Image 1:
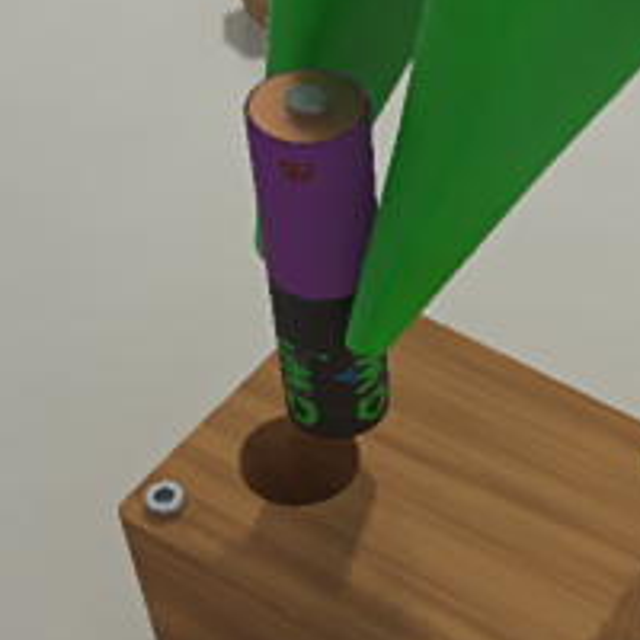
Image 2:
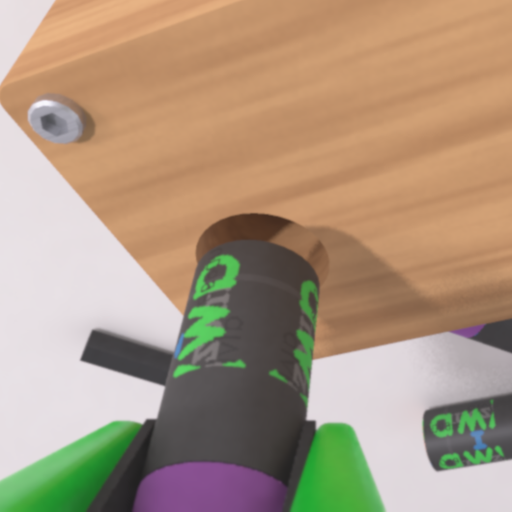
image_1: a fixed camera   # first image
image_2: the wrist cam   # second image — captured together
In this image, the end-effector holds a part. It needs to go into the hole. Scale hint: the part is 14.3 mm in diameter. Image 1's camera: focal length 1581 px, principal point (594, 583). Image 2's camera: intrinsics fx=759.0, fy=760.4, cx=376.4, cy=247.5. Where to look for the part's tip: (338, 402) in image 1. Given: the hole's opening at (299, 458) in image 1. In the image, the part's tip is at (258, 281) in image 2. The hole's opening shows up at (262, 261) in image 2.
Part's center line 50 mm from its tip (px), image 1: (307, 105)
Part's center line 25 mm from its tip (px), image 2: (221, 484)
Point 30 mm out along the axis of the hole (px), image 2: (225, 476)
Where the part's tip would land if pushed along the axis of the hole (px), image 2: (267, 226)
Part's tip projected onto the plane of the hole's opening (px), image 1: (342, 444)

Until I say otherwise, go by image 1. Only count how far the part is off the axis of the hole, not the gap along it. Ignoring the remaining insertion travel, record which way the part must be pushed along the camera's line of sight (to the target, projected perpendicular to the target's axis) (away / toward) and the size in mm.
Toward, 2 mm

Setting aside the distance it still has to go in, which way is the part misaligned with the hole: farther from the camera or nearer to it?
Farther

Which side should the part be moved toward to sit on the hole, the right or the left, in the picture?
left
